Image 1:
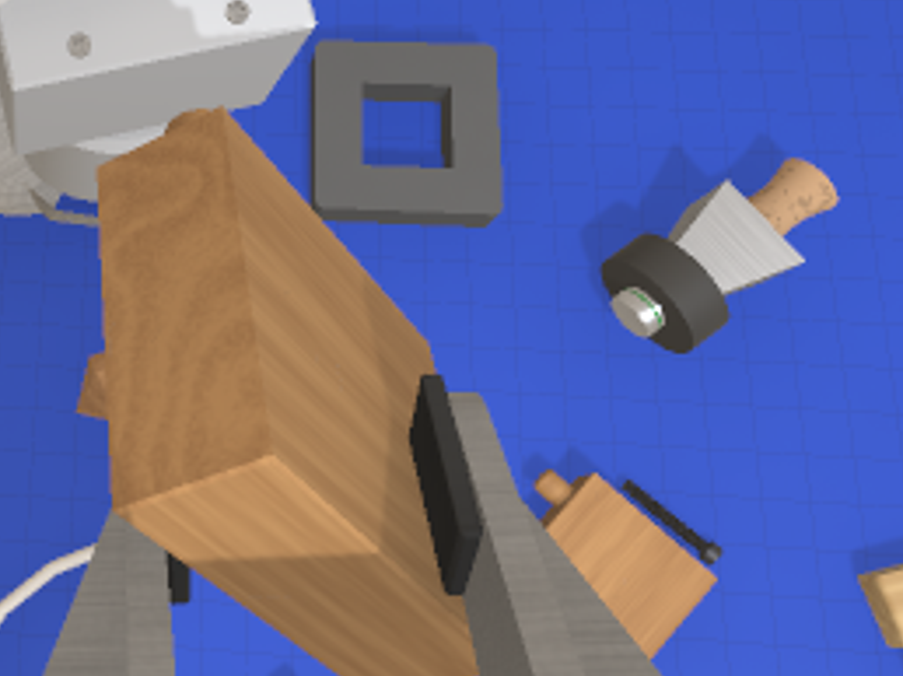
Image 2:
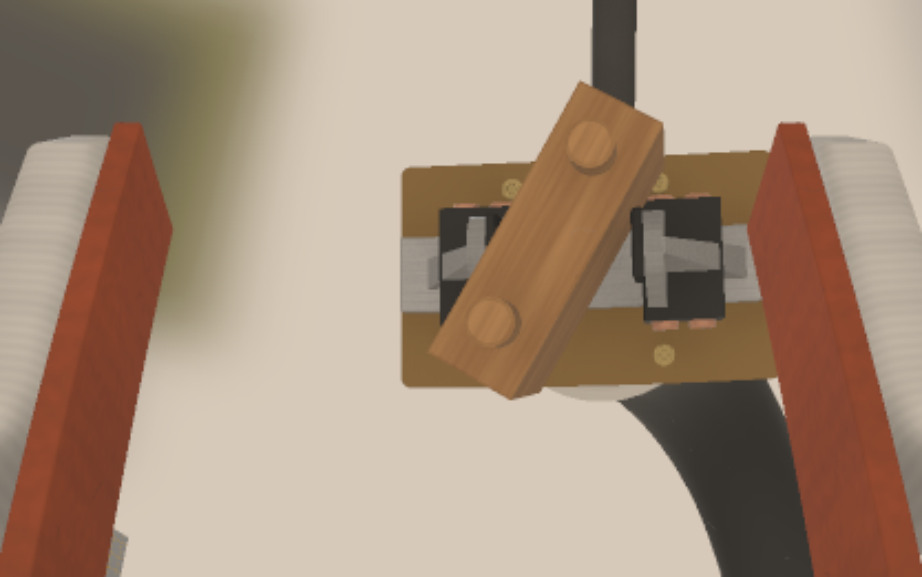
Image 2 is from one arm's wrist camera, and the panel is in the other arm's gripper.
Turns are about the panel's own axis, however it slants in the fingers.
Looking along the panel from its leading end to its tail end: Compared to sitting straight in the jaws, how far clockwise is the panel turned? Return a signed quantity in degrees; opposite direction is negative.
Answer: 31
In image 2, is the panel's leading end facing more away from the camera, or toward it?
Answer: toward
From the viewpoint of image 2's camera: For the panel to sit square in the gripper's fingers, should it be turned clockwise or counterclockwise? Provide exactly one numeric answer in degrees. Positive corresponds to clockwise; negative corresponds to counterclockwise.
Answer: -31
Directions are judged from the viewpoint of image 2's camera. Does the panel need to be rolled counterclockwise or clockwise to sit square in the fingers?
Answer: counterclockwise
